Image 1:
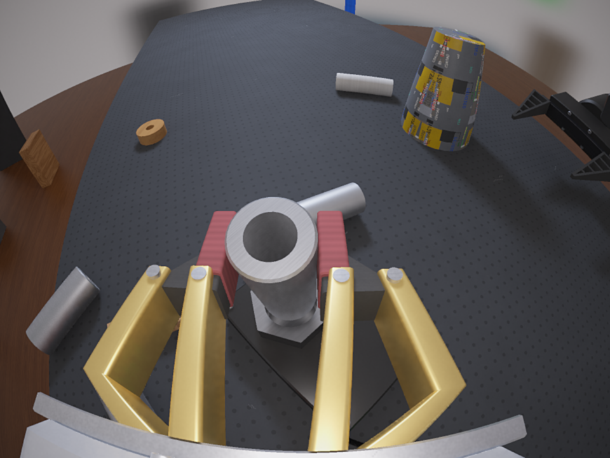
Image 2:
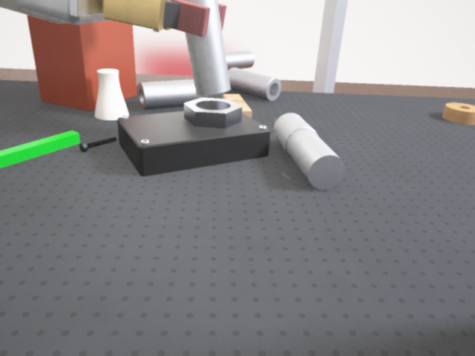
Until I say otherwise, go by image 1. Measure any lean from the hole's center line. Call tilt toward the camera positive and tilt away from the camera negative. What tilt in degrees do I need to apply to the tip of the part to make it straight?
+12°
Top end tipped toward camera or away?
toward
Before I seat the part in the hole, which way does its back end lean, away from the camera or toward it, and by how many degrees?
Toward the camera, by 12 degrees.
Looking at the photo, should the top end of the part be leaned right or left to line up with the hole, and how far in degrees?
Right, 3°
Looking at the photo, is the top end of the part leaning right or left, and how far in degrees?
Left, 3°
